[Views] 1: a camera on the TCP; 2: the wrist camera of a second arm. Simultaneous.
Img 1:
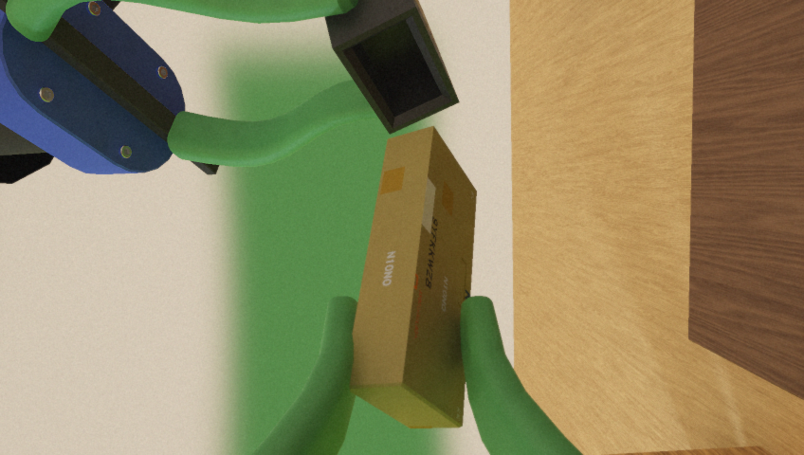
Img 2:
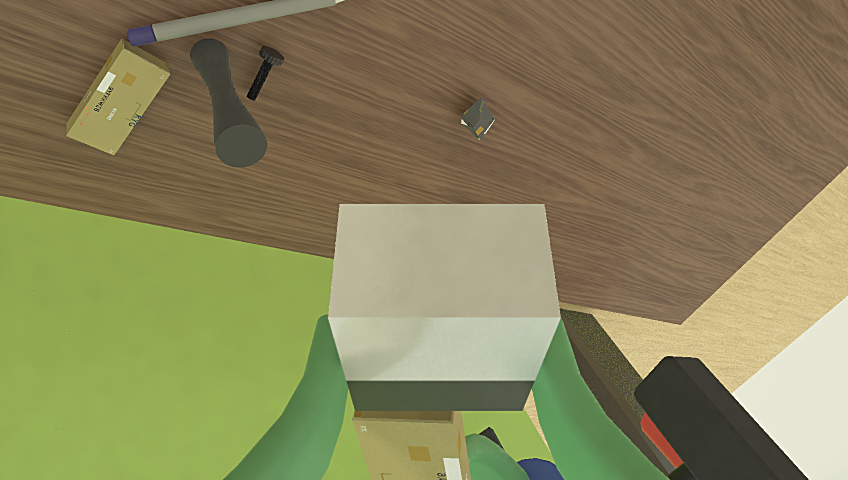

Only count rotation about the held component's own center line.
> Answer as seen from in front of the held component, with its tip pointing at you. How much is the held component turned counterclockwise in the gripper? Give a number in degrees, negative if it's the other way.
-29

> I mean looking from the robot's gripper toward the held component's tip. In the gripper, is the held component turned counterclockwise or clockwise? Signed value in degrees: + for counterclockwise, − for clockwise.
29
